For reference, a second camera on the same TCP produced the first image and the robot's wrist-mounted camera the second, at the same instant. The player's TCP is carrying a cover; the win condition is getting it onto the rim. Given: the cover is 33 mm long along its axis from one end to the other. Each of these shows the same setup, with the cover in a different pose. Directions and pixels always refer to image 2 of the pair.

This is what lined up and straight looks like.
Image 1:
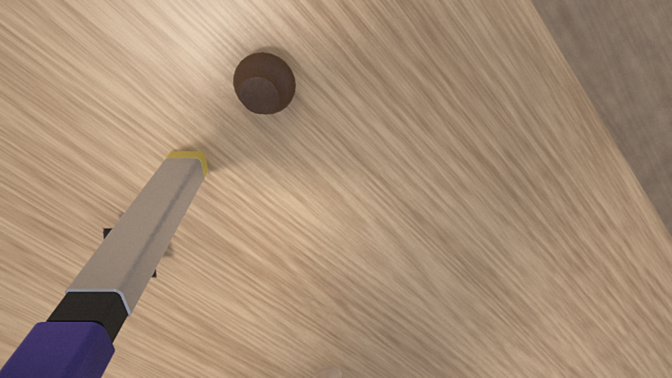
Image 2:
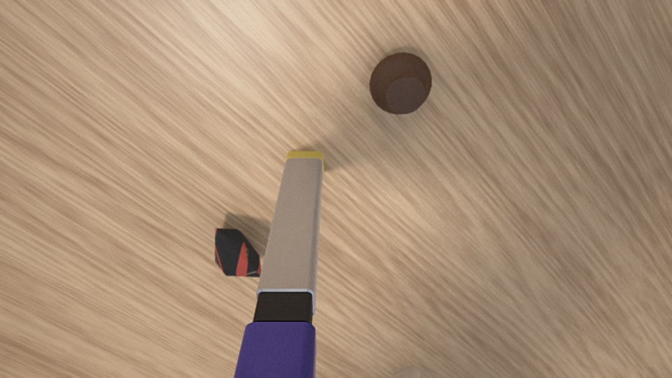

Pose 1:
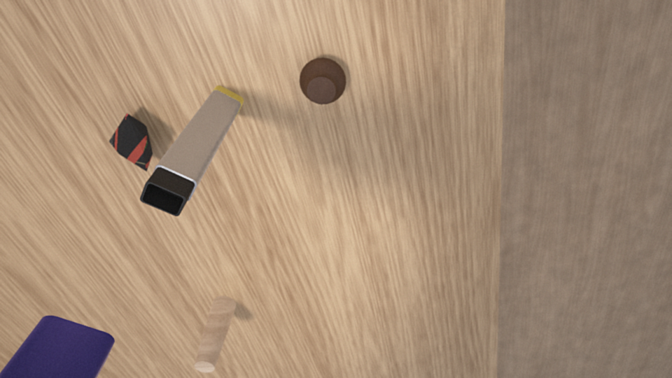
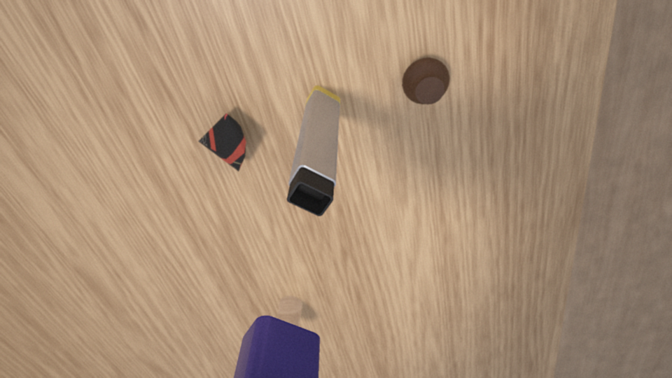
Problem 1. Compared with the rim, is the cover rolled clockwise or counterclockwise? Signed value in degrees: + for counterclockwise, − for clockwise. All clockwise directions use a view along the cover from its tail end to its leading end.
0

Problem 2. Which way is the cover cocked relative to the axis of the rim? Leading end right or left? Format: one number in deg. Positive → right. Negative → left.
-1
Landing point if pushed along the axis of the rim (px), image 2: (301, 210)
